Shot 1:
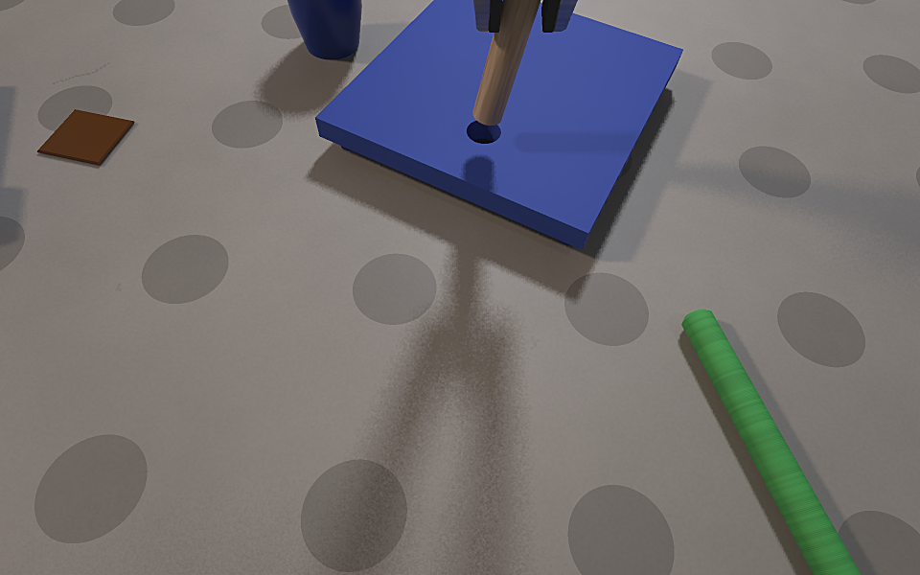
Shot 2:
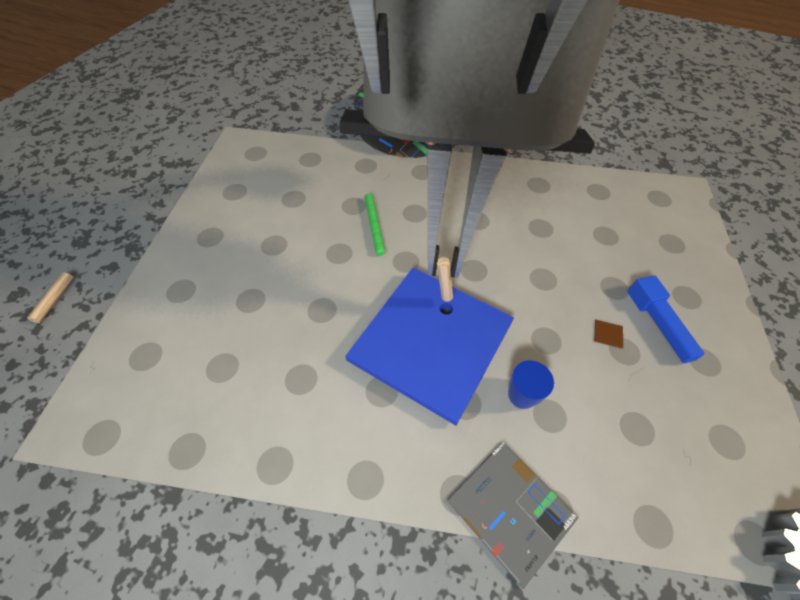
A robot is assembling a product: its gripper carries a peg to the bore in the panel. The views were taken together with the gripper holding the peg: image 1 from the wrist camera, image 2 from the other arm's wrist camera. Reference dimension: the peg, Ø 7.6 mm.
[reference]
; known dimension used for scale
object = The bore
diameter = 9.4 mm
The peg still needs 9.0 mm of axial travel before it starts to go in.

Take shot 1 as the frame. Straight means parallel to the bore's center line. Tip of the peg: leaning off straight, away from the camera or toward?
Toward
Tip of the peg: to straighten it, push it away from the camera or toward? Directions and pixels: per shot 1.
Away
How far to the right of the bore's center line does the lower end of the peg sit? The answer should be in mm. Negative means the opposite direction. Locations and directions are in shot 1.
0.5
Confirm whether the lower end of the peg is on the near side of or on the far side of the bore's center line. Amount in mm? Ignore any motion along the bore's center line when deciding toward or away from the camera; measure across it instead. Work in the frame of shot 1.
4.0 mm to the near side
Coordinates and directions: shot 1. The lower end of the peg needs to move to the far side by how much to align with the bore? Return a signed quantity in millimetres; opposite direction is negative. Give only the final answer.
4.0
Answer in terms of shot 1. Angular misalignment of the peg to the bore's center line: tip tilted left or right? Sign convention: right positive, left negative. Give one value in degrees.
-9.1
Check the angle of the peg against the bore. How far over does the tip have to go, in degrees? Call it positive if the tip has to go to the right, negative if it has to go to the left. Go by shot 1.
+9.1°
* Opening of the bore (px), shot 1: x=483, y=131
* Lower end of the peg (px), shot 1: x=487, y=115
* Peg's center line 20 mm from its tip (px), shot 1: x=508, y=44
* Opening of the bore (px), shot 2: x=446, y=308
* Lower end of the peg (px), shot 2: x=447, y=296
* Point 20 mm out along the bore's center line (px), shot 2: x=449, y=292
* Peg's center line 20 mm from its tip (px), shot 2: x=445, y=279
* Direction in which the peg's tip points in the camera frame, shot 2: [0.14, 0.55, 0.82]
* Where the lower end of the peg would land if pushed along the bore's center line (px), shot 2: x=445, y=303
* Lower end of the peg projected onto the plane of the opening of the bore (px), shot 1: x=484, y=142
